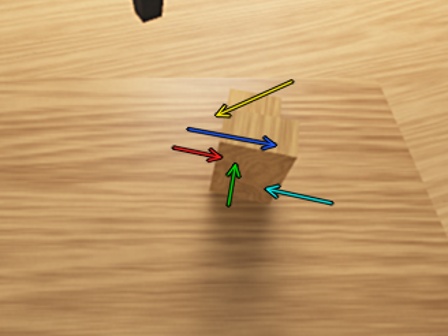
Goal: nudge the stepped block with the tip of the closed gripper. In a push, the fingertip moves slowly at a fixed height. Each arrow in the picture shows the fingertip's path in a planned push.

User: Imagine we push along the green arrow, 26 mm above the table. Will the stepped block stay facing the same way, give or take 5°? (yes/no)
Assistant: no
